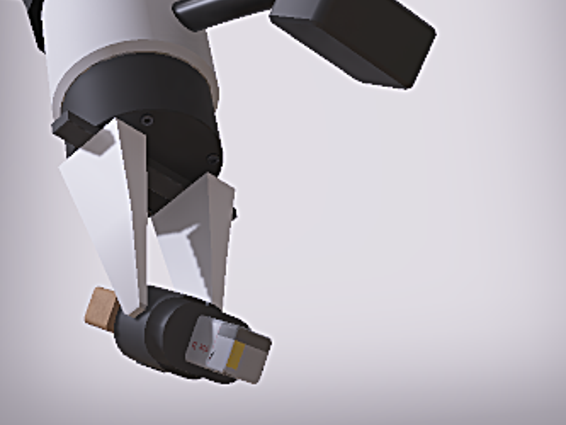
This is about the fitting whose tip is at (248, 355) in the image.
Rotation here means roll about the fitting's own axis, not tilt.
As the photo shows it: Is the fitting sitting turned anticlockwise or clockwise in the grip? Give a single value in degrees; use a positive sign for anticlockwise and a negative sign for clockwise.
5.1

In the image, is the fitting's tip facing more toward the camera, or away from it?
Toward

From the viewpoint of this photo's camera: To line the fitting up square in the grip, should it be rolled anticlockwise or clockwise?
Clockwise
